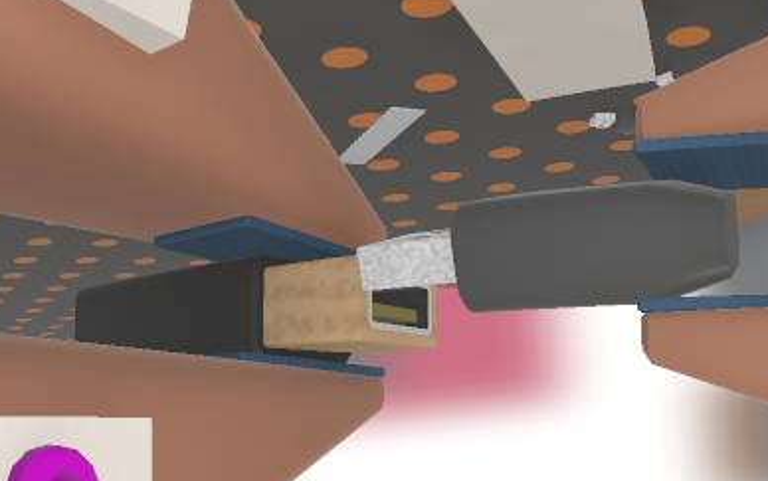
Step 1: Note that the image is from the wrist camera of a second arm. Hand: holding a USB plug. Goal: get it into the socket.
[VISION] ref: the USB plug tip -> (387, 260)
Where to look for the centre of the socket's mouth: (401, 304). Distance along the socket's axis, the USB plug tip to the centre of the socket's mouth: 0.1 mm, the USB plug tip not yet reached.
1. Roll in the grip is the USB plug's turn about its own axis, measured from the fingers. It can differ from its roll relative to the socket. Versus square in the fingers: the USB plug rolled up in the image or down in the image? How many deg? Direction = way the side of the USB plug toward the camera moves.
17 deg down
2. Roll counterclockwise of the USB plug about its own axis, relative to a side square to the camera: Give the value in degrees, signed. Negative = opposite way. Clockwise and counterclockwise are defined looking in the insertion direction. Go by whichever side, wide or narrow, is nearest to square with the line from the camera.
+5
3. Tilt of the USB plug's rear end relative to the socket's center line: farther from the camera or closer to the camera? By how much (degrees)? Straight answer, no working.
0 deg
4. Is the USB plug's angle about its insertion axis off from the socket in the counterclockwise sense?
Yes.
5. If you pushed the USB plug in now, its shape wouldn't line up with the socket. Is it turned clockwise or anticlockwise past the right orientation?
It's turned anticlockwise past it.
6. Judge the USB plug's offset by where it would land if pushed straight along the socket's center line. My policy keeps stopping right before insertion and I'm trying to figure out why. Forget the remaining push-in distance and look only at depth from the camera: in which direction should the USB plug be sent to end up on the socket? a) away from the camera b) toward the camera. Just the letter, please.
a
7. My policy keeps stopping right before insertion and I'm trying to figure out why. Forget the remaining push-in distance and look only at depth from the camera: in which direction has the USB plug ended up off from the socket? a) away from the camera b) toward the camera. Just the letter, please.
b
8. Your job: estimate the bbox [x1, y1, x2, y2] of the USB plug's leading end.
[354, 233, 416, 292]
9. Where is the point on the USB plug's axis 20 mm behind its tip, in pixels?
(565, 243)
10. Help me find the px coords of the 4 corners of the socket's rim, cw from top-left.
(371, 275), (428, 289), (428, 329), (371, 321)
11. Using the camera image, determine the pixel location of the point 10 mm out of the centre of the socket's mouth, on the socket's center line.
(484, 297)
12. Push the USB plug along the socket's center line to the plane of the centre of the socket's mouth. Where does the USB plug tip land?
(386, 261)
